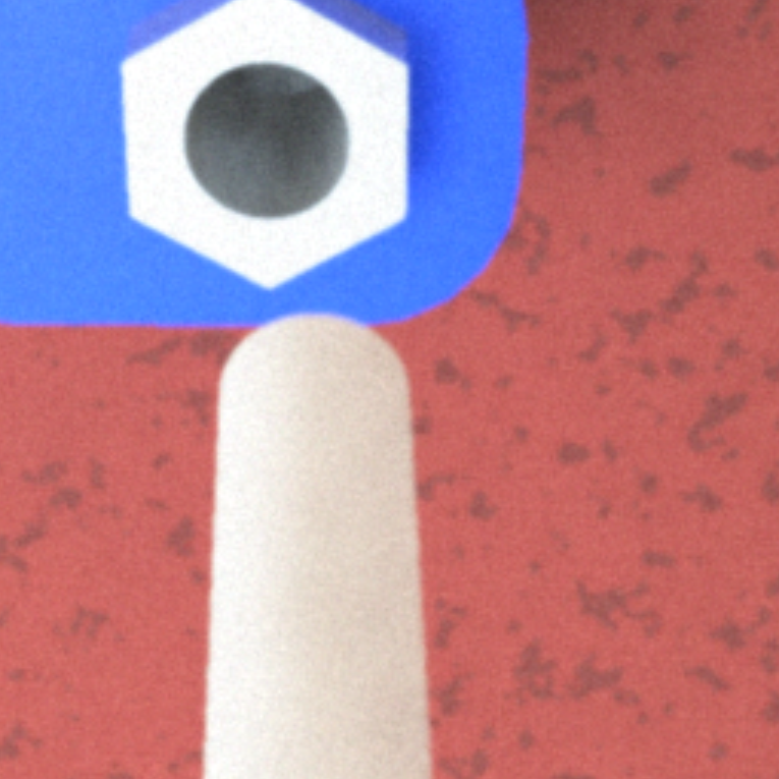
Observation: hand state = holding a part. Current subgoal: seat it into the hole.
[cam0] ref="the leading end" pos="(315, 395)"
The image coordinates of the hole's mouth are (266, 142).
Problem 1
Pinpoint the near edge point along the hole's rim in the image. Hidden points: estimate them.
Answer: (269, 60)

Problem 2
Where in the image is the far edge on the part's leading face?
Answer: (310, 473)

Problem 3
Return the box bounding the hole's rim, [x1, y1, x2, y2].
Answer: [181, 60, 351, 220]

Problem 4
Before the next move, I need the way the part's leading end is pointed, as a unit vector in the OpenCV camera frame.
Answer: [-0.03, -0.67, 0.75]

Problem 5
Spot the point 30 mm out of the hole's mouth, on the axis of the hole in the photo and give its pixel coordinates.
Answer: (251, 376)

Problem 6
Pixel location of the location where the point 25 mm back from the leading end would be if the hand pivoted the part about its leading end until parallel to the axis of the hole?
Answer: (308, 668)

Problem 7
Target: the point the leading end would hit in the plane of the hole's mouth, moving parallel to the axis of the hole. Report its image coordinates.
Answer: (321, 140)

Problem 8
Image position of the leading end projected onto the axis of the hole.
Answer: (250, 398)

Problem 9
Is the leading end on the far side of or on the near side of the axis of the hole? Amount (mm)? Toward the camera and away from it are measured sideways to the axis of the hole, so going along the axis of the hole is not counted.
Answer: 0 mm

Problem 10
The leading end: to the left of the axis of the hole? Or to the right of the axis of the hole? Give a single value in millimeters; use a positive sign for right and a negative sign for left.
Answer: 3

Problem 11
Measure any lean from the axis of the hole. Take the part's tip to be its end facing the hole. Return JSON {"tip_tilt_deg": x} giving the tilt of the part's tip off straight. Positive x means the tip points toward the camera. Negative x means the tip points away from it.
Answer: {"tip_tilt_deg": 4}
